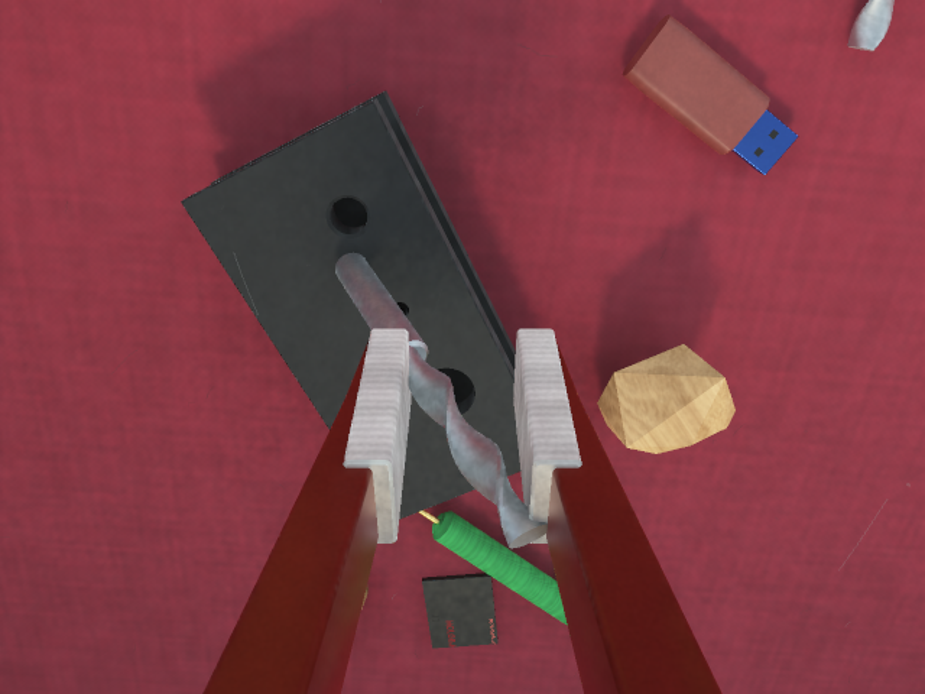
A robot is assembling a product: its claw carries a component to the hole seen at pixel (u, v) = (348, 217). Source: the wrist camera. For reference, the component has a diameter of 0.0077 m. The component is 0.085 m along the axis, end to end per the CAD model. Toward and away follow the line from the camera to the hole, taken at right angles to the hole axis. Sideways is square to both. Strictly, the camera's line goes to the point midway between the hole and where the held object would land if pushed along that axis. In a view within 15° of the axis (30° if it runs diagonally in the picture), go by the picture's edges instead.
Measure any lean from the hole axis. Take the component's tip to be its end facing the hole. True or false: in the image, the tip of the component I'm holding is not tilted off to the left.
False

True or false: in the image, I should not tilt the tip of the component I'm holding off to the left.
True

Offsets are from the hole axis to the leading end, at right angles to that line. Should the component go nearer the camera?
Yes

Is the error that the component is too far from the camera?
Yes

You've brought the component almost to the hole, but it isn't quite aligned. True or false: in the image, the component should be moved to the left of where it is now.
True

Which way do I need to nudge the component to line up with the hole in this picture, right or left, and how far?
Left, 6 mm

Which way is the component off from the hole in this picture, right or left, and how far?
Right, 6 mm
